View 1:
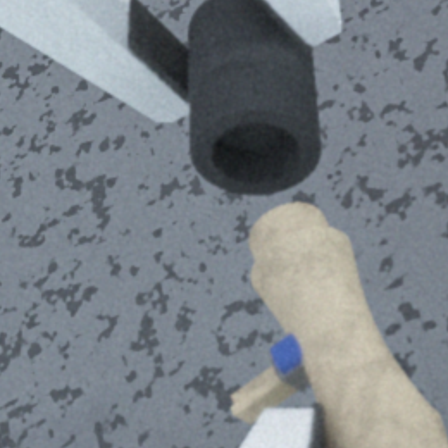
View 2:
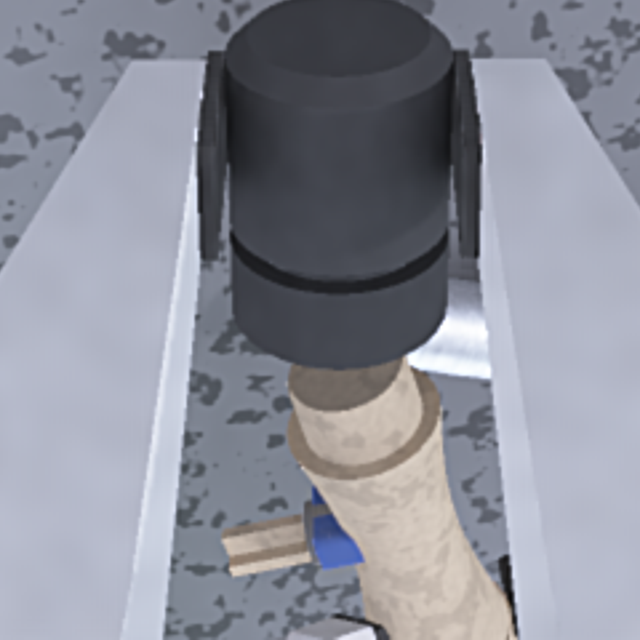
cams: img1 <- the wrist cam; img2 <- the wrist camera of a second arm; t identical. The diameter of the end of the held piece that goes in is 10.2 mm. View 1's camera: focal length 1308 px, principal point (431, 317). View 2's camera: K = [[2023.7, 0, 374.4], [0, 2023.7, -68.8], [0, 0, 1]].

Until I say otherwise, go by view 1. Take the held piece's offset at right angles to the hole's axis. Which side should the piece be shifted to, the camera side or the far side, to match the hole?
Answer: The camera side, 4 mm.
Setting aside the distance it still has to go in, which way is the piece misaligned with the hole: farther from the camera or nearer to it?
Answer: Farther
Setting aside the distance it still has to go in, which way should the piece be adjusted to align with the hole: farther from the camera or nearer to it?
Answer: Nearer
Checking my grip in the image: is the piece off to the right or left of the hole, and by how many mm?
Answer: Right, 3 mm
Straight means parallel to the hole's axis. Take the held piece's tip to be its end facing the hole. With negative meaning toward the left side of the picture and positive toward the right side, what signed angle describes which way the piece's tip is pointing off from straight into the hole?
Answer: -16.2°
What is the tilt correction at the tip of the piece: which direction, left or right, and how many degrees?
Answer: Right, 16.2°
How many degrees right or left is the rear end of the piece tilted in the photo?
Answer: 16.2° right.
